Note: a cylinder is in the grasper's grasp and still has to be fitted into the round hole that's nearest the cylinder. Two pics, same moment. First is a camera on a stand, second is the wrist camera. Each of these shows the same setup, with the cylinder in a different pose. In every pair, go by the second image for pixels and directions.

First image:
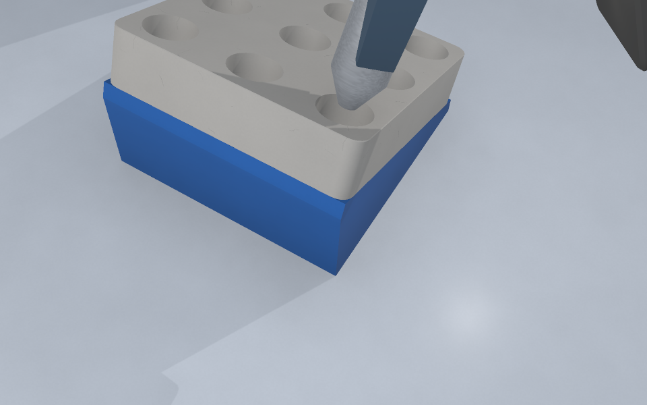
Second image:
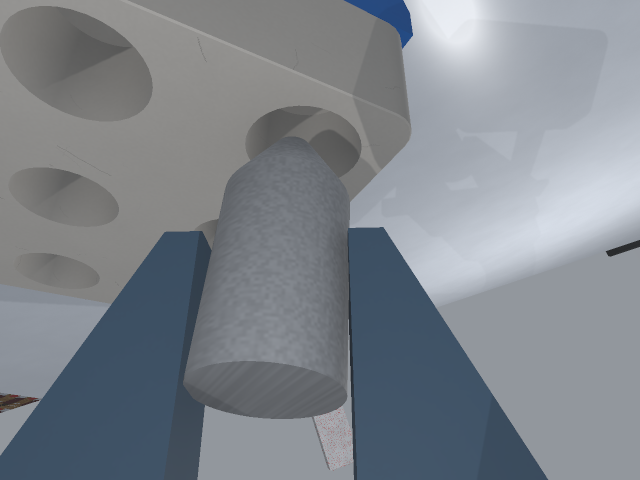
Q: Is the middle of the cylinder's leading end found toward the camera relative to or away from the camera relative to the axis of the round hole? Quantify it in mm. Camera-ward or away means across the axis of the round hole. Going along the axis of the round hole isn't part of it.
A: Toward, 1 mm

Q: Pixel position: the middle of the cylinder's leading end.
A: (293, 151)

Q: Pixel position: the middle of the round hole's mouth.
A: (303, 149)

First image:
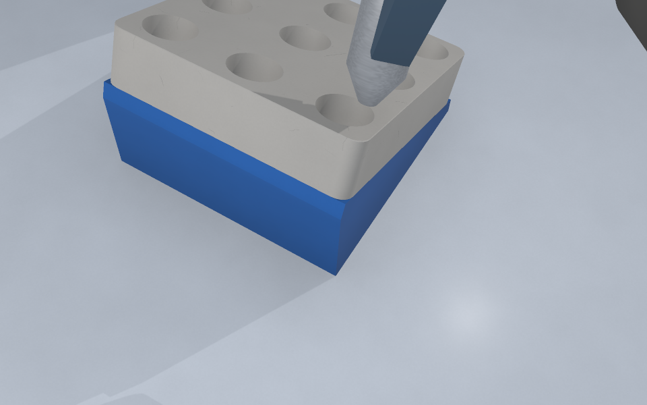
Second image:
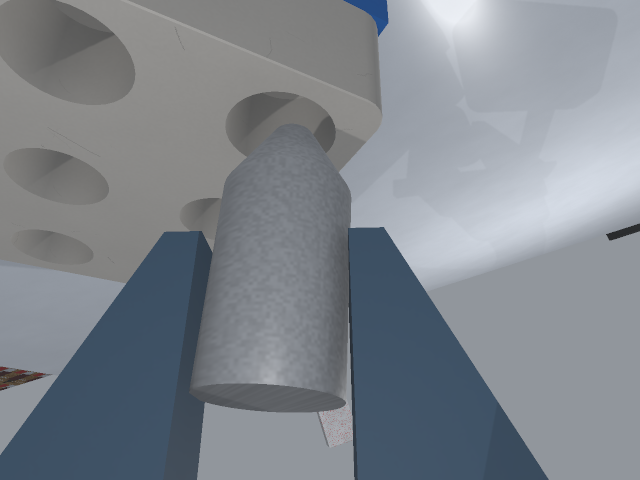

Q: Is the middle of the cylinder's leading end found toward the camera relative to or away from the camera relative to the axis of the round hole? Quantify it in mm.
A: Toward, 8 mm

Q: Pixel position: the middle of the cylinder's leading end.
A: (293, 137)

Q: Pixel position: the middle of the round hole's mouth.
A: (280, 132)

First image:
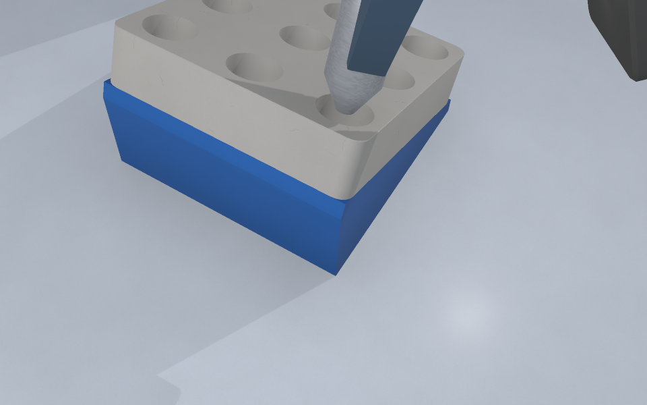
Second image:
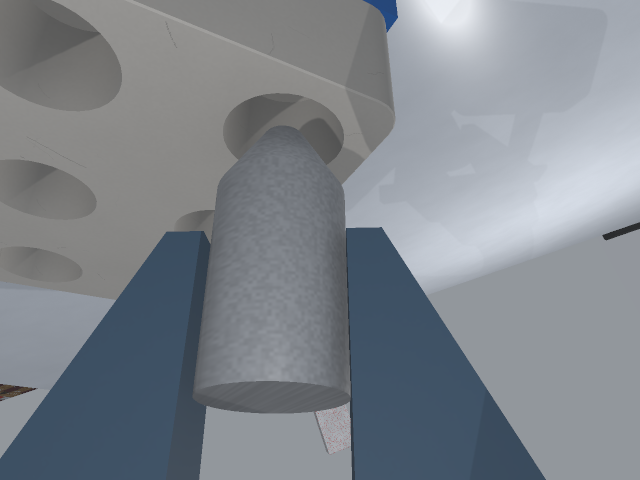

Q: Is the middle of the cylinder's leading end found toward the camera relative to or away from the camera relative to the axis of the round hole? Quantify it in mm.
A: 0 mm

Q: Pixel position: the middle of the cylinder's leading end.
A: (283, 139)

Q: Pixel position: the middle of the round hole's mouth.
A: (283, 138)

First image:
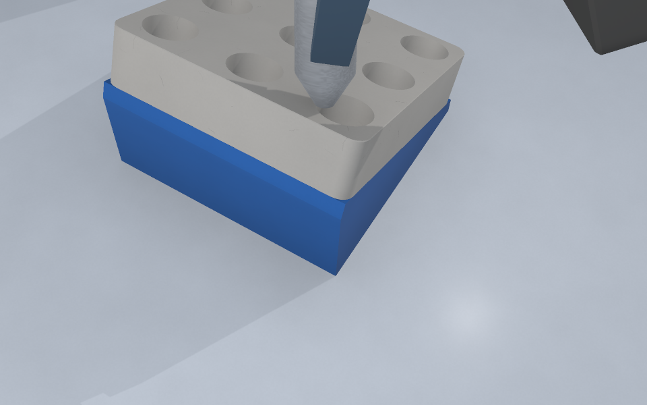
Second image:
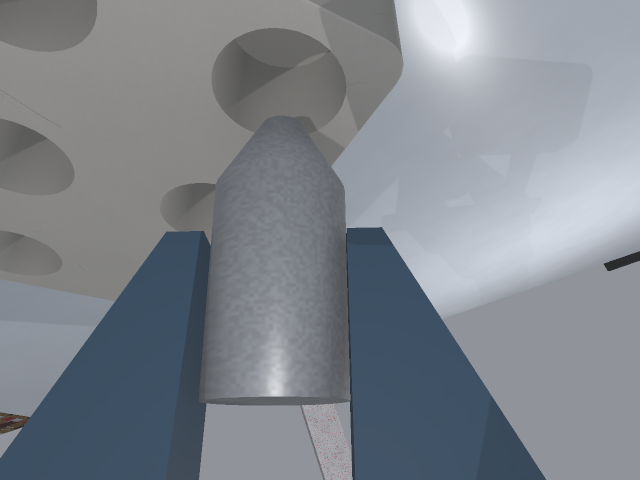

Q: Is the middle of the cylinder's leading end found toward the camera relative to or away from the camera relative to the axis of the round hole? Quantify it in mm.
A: Away, 8 mm

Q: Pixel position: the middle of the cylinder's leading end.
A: (282, 127)

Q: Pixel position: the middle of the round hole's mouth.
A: (279, 89)
